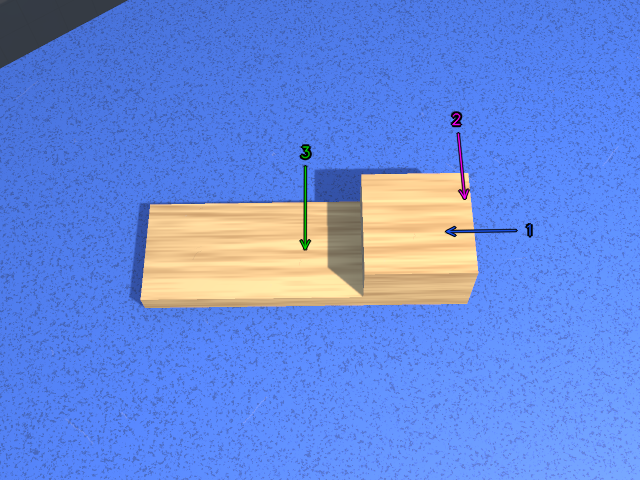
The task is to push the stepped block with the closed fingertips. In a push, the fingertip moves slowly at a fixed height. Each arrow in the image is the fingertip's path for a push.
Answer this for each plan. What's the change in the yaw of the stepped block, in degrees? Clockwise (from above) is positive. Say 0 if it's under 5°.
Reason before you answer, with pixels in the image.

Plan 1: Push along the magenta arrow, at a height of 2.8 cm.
Center of mass: (353, 245)
Path: (458, 133) to (464, 198)
Looking along the push, its line passes 5.3 cm left of the center of mass.
Pushing on the left turns it clockwise.
Answer: 9
